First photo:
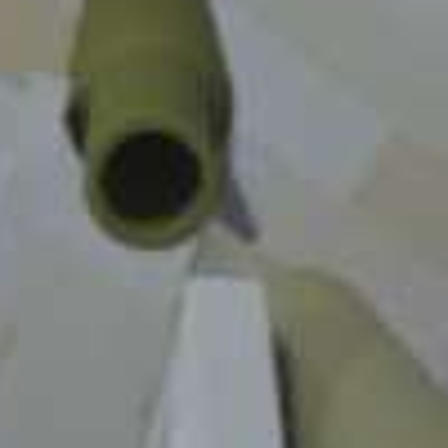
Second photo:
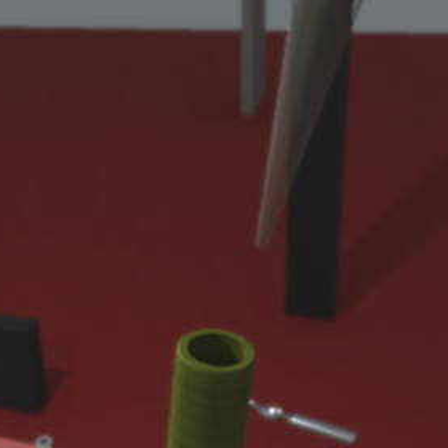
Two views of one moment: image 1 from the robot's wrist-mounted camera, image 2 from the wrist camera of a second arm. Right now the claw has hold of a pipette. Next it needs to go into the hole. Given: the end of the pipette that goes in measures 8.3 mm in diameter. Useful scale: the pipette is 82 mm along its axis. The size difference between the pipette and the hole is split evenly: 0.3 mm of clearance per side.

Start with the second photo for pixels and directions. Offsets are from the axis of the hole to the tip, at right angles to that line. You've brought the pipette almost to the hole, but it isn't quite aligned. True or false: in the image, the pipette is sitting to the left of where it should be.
False

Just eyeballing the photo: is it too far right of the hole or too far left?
It's too far right.

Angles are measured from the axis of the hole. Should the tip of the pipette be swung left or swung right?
It should be swung right.

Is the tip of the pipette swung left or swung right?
It's swung left.

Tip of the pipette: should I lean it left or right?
Right.

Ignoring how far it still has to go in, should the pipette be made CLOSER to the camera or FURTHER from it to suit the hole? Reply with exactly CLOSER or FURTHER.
CLOSER

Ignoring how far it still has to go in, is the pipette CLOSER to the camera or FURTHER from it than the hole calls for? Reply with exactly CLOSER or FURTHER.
FURTHER

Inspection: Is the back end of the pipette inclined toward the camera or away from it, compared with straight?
The back end is inclined 2.5° away from the camera.
